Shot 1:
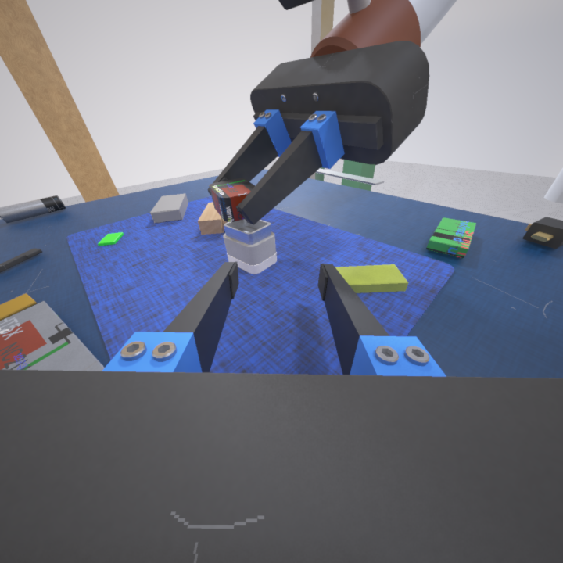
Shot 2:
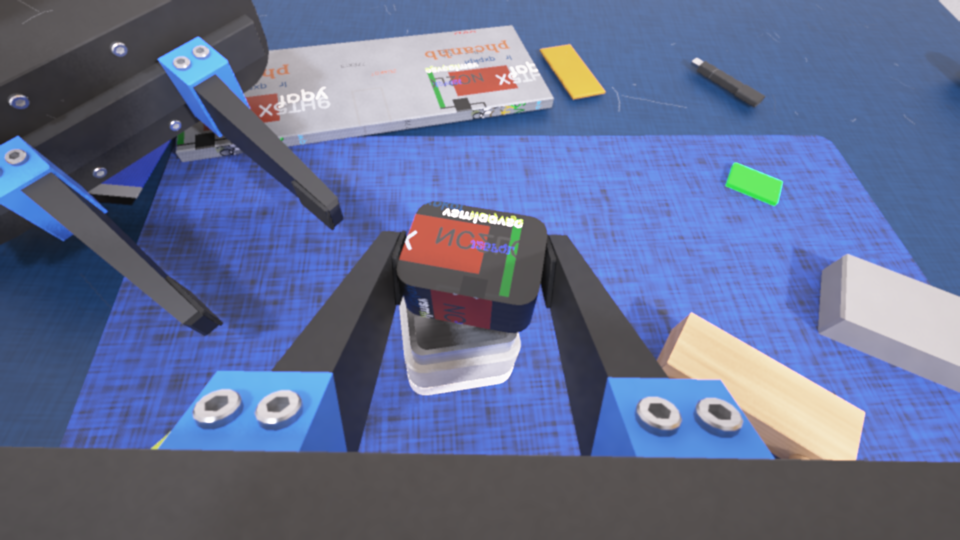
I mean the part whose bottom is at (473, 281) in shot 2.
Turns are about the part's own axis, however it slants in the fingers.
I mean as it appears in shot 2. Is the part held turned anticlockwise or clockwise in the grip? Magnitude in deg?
11° clockwise
